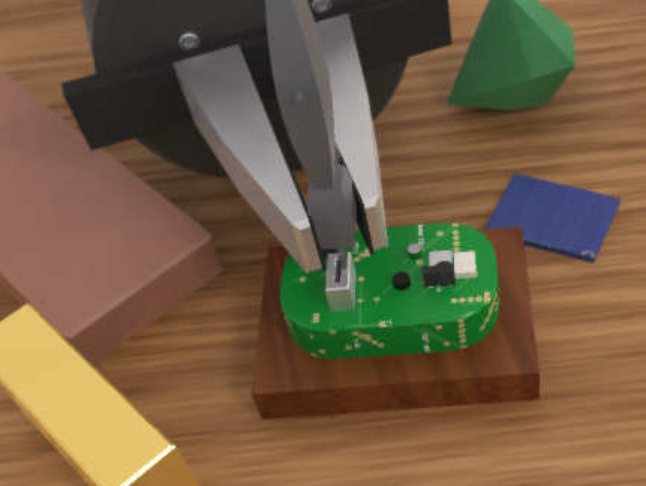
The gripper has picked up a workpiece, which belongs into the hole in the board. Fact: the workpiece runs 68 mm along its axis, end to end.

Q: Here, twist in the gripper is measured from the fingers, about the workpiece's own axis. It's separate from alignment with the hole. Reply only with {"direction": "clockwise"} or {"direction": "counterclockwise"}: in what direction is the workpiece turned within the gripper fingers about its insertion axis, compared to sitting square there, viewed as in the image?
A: {"direction": "clockwise"}
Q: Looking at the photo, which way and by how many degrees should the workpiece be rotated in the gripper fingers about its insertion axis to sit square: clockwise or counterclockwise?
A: counterclockwise, 19°
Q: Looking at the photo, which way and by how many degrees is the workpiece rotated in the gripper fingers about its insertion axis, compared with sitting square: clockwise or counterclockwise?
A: clockwise, 19°
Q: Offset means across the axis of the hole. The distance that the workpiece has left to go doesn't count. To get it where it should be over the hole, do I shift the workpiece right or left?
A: left
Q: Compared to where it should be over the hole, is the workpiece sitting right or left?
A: right
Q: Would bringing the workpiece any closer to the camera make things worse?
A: Yes
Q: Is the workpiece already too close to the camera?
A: Yes
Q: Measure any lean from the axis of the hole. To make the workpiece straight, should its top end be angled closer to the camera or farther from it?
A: It should be angled closer to the camera.
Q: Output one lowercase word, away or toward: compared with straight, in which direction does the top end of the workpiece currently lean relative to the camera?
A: away
